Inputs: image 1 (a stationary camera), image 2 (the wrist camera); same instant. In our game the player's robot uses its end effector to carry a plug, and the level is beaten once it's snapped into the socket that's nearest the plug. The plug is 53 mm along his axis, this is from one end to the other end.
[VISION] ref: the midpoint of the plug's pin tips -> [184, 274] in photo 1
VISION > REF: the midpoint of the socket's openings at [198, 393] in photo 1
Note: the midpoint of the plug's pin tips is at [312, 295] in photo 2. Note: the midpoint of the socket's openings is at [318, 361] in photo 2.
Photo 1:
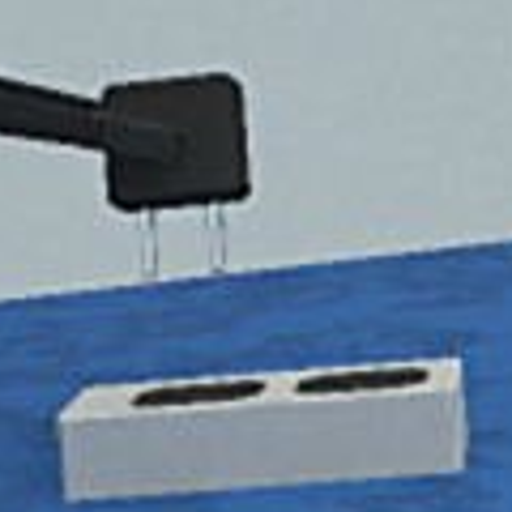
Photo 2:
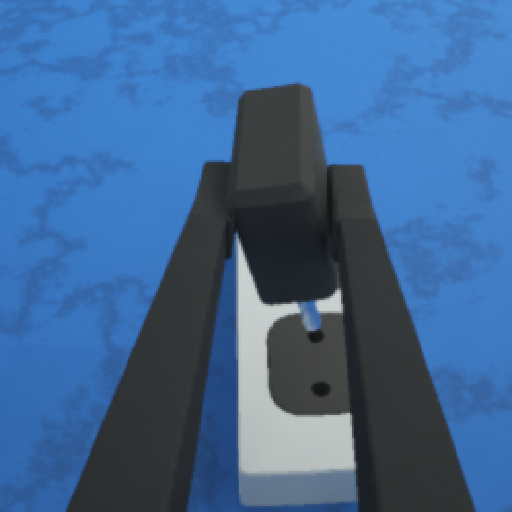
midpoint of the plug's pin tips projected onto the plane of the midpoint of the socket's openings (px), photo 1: [196, 391]
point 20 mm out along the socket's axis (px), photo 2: [322, 319]
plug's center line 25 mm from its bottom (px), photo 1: [178, 183]
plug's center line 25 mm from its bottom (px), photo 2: [295, 227]
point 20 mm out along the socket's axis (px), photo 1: [191, 320]

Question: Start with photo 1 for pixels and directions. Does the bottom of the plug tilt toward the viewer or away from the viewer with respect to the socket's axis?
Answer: toward

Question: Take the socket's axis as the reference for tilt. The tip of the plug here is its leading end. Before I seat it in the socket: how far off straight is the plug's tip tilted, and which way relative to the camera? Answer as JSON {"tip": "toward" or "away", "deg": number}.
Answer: {"tip": "toward", "deg": 12}
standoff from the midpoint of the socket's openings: 32 mm

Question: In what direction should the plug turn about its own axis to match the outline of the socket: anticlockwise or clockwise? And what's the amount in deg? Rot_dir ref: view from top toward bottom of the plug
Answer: 4° anticlockwise
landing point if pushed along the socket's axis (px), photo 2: [306, 365]

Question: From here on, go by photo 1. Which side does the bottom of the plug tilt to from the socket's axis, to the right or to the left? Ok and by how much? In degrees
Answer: 2° left

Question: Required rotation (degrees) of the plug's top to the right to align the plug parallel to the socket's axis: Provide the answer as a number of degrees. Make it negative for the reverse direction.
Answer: -2

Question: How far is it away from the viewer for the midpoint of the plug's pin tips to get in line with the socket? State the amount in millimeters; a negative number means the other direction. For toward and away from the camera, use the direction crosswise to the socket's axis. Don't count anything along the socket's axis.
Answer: -4

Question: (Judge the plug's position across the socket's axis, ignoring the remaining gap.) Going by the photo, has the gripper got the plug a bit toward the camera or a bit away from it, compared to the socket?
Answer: A bit away from the camera, 4 mm.

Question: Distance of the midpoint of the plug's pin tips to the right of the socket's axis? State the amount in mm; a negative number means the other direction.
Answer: -1

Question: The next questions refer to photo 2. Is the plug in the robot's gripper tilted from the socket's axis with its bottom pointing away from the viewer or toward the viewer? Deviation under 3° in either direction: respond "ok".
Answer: ok

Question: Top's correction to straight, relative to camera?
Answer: 2° away from the camera.

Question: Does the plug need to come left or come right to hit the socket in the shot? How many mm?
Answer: Right, 3 mm

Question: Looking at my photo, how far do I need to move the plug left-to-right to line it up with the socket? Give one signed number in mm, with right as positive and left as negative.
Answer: +3 mm
